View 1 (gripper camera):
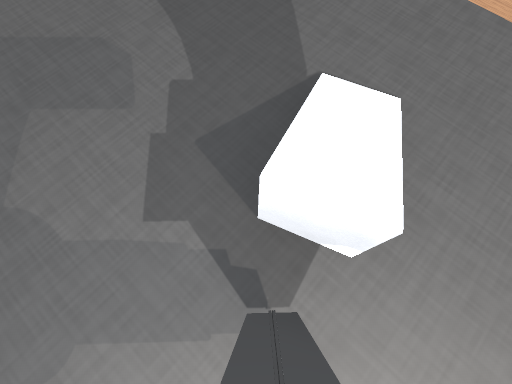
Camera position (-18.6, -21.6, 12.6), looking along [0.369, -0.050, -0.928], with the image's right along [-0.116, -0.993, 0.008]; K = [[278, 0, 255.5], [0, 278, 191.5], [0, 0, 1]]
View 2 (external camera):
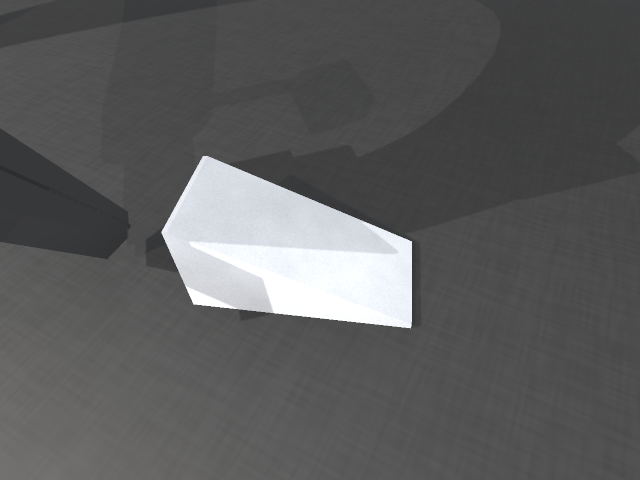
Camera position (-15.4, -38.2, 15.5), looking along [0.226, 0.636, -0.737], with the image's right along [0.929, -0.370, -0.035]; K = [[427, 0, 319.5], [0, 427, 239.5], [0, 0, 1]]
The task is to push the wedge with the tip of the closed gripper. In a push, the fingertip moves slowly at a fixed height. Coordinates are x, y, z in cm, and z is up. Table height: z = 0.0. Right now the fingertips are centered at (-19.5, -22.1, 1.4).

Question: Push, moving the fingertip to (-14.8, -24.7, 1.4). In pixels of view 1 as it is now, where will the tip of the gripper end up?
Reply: (314, 199)

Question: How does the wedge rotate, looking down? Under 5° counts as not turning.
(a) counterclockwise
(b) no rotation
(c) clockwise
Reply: b
